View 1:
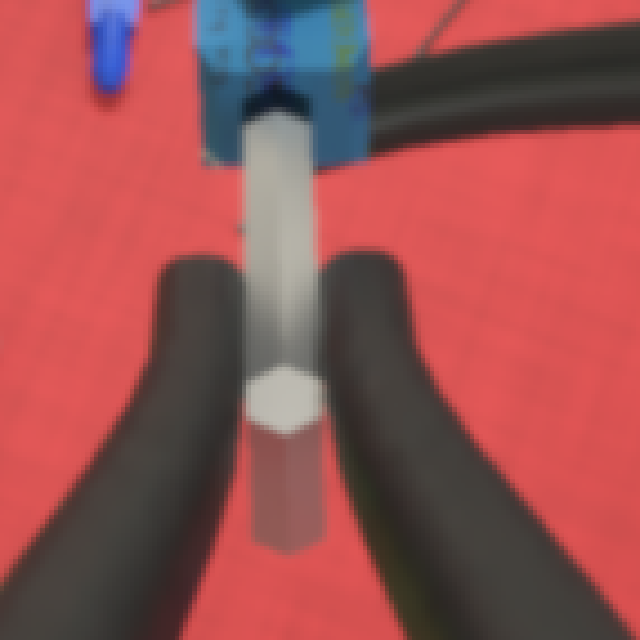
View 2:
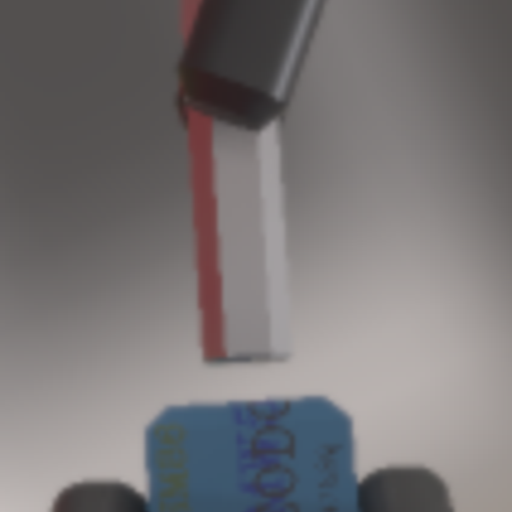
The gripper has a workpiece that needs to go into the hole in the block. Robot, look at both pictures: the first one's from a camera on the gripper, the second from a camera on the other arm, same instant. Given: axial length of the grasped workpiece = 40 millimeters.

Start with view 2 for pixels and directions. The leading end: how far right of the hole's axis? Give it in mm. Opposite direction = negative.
0.0
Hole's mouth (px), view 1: (276, 113)
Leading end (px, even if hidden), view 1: (277, 136)
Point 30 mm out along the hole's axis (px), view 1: (283, 343)
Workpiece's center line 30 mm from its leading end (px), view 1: (284, 373)
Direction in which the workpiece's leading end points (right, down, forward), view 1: [-0.04, -0.65, 0.76]
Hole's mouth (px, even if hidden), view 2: (250, 403)
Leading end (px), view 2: (247, 363)
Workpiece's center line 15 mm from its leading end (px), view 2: (236, 181)
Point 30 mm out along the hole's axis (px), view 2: (227, 40)
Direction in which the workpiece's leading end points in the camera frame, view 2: [0.07, 1.00, -0.07]
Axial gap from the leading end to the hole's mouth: 3.3 mm
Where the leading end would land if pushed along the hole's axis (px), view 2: (250, 403)
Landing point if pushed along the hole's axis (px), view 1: (276, 113)
